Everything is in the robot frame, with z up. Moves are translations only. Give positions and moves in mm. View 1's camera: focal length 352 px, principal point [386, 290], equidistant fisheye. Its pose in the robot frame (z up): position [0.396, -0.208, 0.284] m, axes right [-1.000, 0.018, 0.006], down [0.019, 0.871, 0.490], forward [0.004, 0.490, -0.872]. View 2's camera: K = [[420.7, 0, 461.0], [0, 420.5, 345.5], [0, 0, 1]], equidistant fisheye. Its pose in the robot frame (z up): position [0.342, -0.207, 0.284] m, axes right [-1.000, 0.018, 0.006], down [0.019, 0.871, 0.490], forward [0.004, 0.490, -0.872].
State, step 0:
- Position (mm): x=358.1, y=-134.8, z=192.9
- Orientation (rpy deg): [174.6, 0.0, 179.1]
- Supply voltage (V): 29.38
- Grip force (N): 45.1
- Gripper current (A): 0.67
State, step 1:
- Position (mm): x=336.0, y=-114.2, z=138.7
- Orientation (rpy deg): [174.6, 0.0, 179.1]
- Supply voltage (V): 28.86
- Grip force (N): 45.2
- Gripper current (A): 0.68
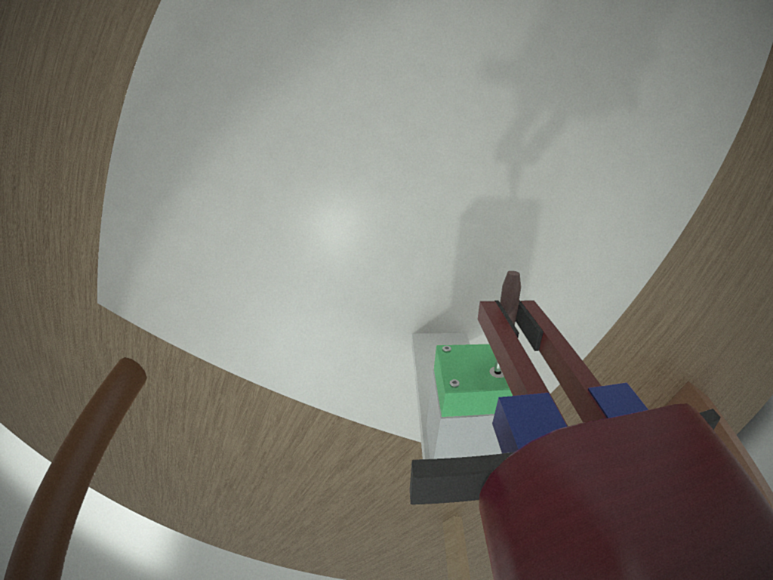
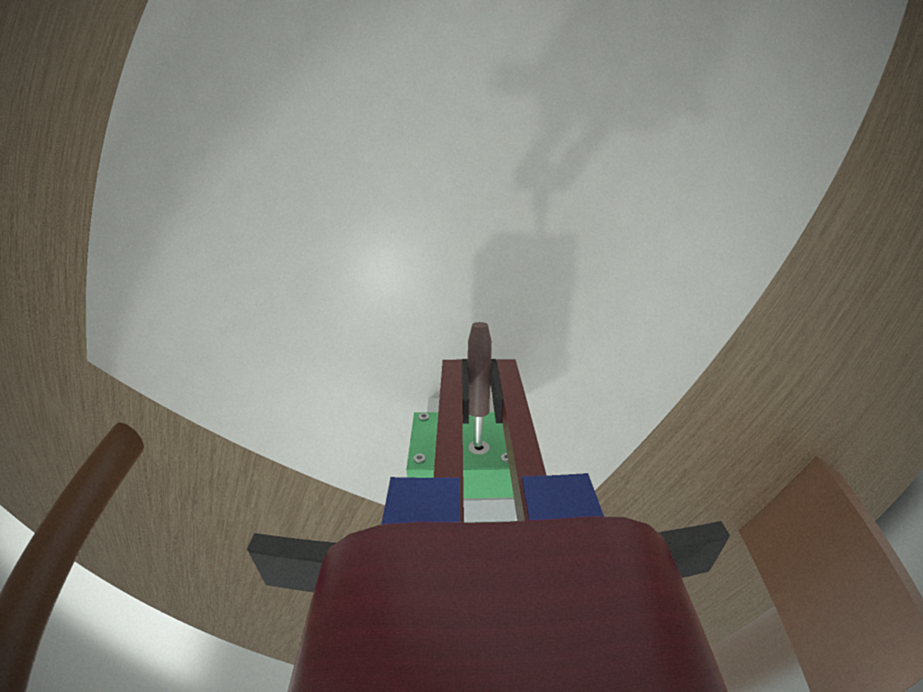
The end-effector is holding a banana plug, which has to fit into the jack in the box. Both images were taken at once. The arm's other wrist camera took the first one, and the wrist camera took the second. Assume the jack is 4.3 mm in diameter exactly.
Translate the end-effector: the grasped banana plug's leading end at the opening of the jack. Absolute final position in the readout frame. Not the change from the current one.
x=335.4, y=-112.7, z=138.7
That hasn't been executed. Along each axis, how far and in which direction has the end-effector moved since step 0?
x=-22.1, y=20.6, z=-54.2
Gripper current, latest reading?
0.68 A
